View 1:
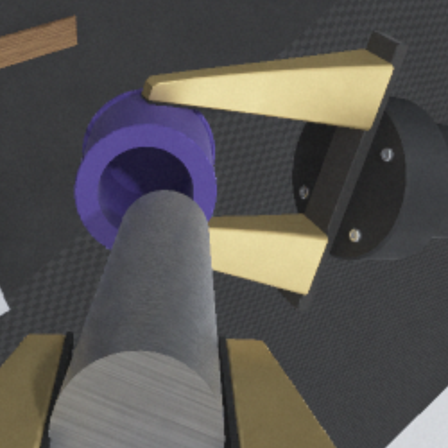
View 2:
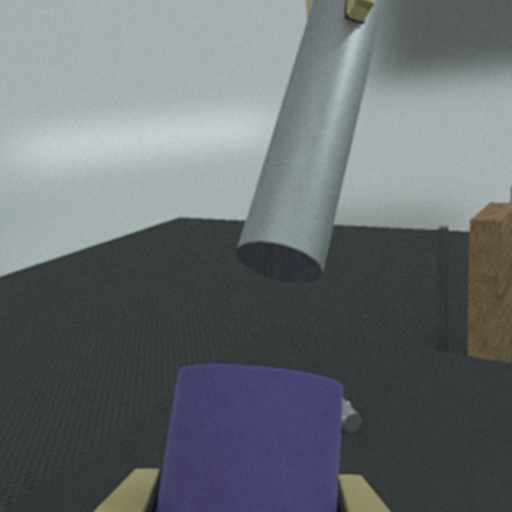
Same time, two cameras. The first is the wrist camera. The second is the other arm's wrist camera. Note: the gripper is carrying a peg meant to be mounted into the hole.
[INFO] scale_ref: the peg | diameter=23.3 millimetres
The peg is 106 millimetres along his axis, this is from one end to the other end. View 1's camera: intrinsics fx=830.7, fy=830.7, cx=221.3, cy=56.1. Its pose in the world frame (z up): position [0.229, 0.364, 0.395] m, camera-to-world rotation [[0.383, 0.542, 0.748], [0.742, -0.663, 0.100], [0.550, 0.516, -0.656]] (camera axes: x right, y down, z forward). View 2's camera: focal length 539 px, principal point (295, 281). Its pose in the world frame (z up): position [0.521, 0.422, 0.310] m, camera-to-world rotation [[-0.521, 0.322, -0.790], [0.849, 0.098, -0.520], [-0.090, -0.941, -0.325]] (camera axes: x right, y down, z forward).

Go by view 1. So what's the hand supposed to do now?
Swing the peg's tail end 2° to the right and 9° further from the camera, pivoting on its leading end. Shift the peg 5.7 mm to the left. Then slide it straight in.
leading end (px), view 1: (164, 234)
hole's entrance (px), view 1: (145, 192)
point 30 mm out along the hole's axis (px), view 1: (142, 234)
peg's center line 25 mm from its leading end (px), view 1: (160, 262)
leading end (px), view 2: (279, 263)
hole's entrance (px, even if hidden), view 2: (261, 379)
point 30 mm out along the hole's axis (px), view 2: (272, 269)
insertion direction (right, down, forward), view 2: [-0.09, 0.94, -0.32]
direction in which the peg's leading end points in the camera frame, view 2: [-0.22, 0.89, -0.39]
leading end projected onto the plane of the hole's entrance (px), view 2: (267, 377)
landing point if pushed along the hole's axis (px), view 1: (165, 193)
